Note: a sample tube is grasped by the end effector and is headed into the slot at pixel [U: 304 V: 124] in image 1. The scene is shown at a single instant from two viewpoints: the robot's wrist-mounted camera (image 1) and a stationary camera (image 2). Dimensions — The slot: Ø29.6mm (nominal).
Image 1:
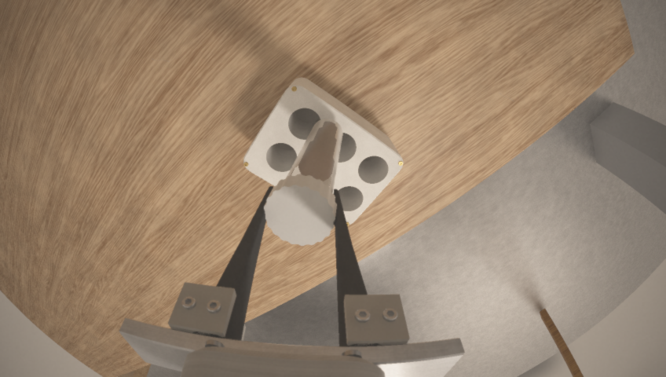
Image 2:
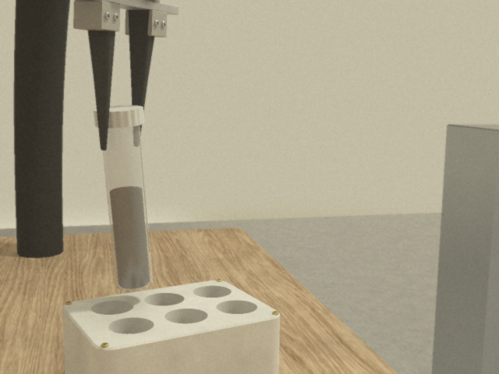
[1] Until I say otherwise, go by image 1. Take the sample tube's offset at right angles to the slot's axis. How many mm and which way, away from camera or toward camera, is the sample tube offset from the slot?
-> 2.7 mm away from the camera.
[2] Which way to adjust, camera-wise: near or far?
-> Near.
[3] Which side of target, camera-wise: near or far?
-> Far.
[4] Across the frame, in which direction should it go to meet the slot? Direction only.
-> left
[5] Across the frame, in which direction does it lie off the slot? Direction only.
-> right
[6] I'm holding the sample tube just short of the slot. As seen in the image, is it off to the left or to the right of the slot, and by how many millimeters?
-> To the right, 20.4 mm
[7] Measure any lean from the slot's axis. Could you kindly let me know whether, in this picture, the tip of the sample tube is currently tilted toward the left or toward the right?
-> The tip is tilted toward the right.
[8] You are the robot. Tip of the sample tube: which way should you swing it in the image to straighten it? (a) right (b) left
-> b
